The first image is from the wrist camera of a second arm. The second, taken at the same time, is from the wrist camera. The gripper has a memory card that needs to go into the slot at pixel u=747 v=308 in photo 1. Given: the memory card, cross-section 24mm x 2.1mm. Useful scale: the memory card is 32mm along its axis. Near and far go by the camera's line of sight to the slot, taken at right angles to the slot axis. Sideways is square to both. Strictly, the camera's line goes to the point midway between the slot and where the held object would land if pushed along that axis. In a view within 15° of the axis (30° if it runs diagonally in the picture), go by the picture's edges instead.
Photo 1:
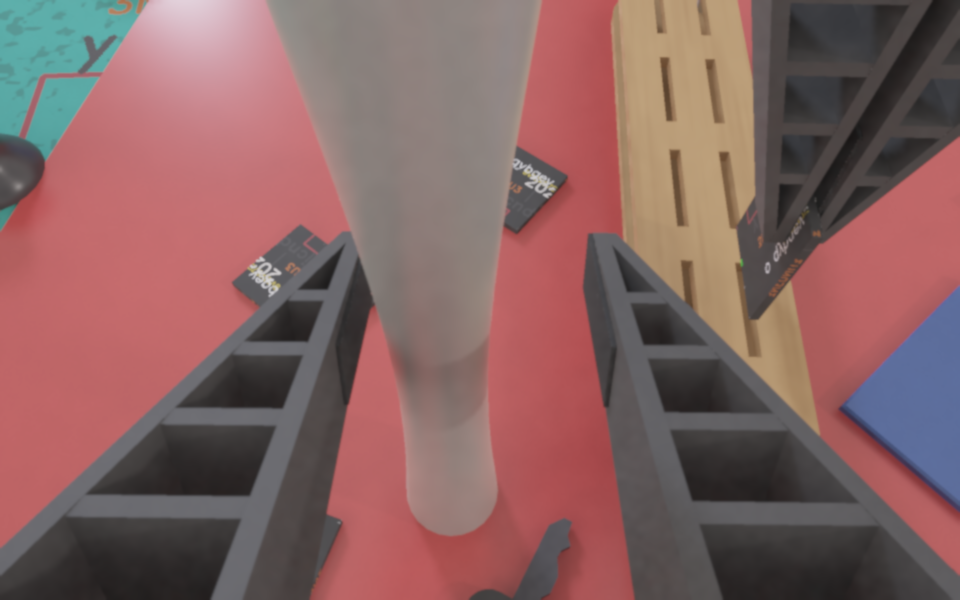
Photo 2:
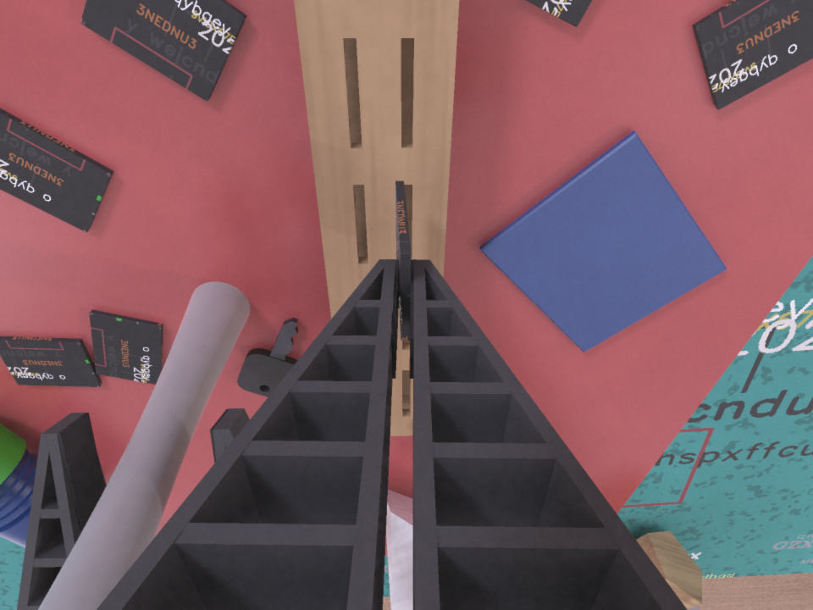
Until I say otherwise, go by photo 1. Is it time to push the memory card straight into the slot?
Not yet. Swing the memory card's rear end 2° to the left, pivoting on its leading end. Shift the memory card 4.3 mm to the right and 3.1 mm nearer to the camera. Then push it straight in.

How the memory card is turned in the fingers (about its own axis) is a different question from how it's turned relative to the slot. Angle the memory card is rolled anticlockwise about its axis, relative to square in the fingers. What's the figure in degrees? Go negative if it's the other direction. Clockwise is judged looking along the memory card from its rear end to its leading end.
0

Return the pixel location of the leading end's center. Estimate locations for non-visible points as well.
[746, 272]

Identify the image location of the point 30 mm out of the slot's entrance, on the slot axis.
[797, 230]

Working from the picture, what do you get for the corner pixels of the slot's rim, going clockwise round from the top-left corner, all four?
[734, 262], [747, 263], [762, 357], [748, 356]

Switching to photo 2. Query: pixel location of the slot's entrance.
[406, 226]

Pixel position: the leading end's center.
[399, 223]

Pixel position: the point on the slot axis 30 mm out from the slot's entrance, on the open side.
[408, 290]

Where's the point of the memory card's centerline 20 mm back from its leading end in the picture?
[403, 267]

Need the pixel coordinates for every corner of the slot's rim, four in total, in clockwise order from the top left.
[401, 184], [412, 184], [411, 263], [401, 263]

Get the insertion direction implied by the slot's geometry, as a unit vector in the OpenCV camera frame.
[-0.01, -0.62, 0.78]

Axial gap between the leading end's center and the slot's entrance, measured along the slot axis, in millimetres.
7.1 mm

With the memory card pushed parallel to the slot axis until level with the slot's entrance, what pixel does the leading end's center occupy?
[399, 210]

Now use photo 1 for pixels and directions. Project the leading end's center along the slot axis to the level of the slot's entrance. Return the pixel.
[736, 289]

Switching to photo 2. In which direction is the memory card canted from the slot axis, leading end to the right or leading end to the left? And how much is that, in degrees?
2° left

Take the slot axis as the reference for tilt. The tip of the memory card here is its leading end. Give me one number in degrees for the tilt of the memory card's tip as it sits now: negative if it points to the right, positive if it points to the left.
+2°

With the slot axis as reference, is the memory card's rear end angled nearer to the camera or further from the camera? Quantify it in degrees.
2° further

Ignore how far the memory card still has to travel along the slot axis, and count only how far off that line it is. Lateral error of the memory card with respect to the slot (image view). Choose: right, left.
Left

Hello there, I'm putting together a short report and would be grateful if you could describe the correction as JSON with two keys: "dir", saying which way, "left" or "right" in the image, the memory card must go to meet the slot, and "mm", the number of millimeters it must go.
{"dir": "right", "mm": 1.9}
